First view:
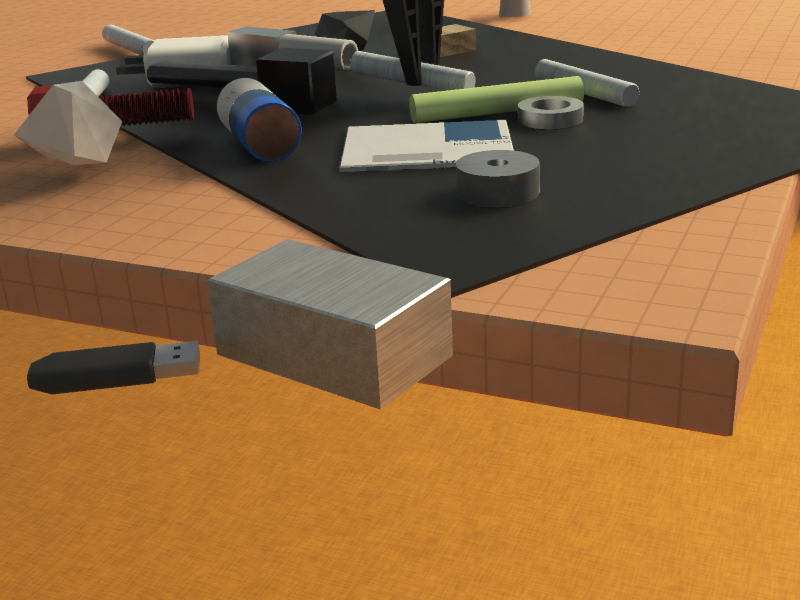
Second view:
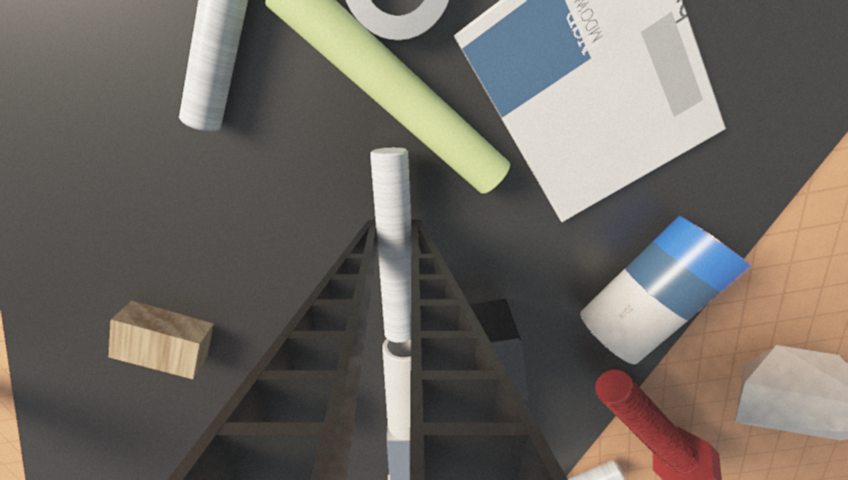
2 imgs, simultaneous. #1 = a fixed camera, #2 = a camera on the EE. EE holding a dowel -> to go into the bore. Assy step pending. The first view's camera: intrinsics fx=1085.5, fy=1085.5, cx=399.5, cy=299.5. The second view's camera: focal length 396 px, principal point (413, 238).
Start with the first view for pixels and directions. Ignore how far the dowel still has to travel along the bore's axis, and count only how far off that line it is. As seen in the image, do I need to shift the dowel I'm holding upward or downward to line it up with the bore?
upward
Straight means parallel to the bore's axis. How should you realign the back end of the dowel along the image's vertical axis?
Tilt it up
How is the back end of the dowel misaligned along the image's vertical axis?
Tilted down
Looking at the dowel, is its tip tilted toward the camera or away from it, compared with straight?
toward
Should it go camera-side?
Yes.
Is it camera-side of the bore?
No.
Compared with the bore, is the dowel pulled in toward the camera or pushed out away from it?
Pushed out
